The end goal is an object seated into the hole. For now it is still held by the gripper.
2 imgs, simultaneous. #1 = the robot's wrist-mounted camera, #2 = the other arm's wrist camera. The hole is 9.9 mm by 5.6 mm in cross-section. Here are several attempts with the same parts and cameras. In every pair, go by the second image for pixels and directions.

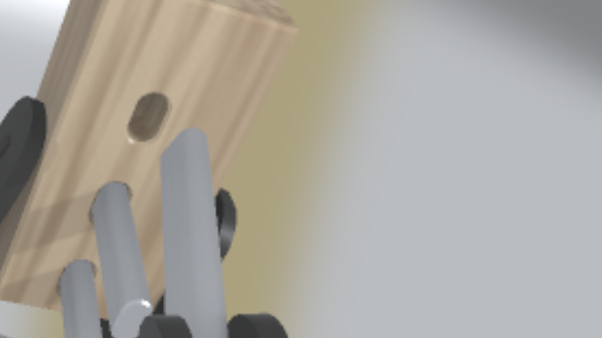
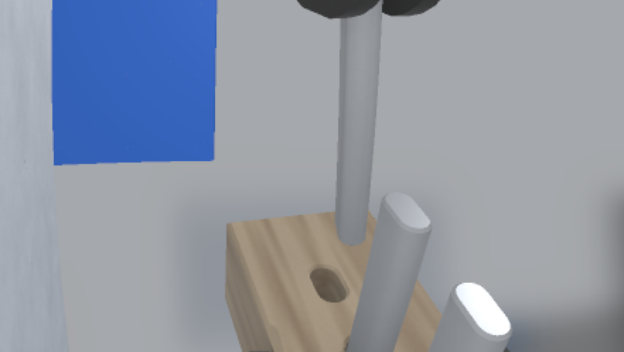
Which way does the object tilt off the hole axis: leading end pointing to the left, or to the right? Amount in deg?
right, 4.9°

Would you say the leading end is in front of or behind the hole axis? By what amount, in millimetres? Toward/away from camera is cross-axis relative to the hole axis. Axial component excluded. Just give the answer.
behind, 3.5 mm

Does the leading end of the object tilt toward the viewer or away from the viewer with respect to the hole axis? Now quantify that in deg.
away, 6.6°
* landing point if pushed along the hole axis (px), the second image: [341, 272]

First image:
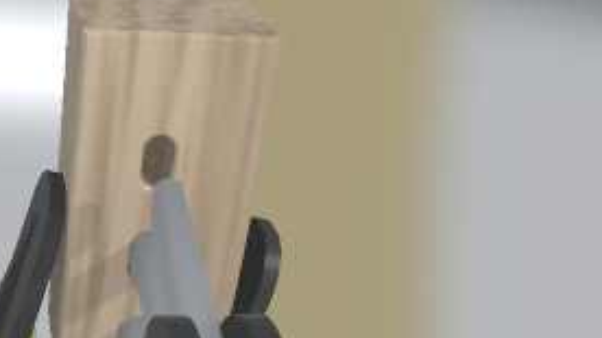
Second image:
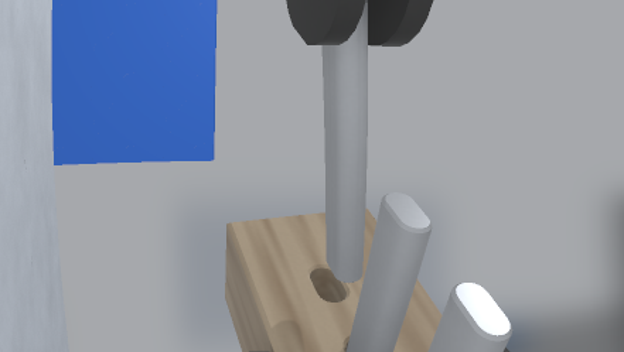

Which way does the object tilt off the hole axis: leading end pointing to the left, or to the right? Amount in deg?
right, 7.7°

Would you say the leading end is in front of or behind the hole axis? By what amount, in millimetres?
in front, 3.1 mm

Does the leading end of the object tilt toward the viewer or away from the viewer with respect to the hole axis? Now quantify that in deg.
toward, 1.3°
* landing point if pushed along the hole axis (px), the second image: [338, 295]

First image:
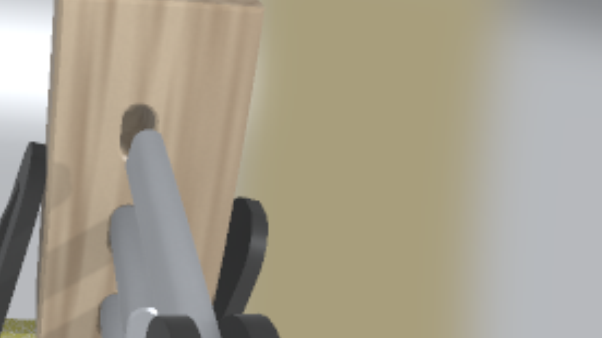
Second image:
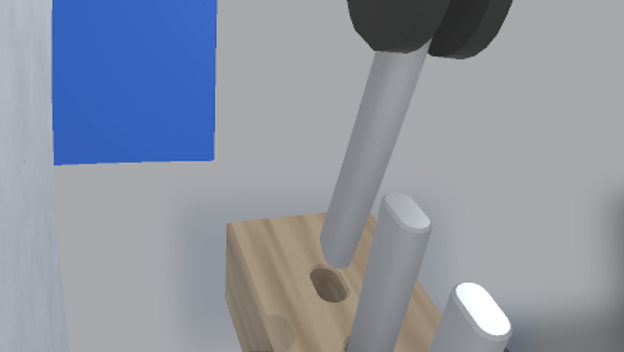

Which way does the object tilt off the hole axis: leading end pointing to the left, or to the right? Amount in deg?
left, 6.9°

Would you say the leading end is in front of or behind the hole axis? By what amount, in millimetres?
behind, 0.3 mm

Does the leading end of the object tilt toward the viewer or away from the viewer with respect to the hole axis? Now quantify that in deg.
away, 6.0°
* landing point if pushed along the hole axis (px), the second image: [328, 281]
